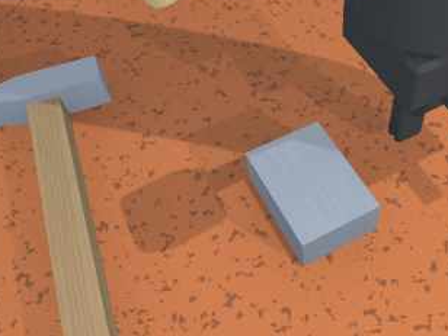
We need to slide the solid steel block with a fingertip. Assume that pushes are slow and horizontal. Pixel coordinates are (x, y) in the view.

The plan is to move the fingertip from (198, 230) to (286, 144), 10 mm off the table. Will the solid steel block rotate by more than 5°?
Yes
